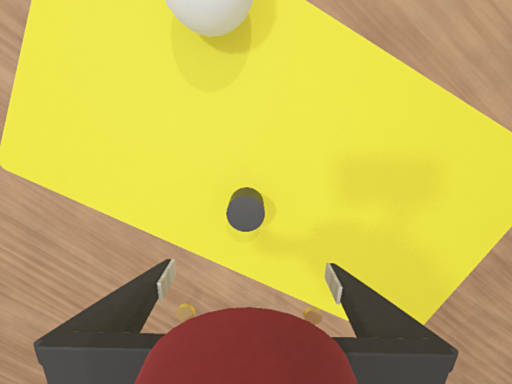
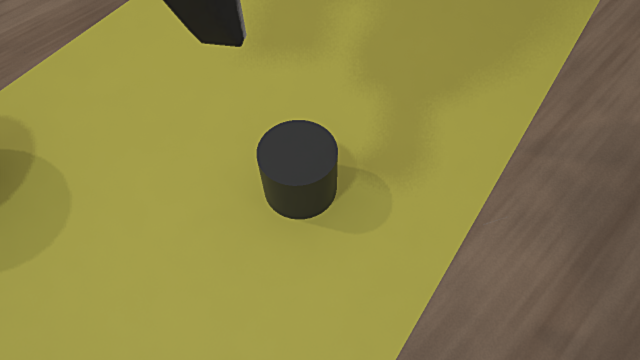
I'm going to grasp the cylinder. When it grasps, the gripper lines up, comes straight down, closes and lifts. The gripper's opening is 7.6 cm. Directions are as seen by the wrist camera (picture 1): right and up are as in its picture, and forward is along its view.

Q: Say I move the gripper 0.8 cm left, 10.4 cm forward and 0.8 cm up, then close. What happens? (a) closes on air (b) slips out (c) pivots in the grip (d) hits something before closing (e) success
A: b
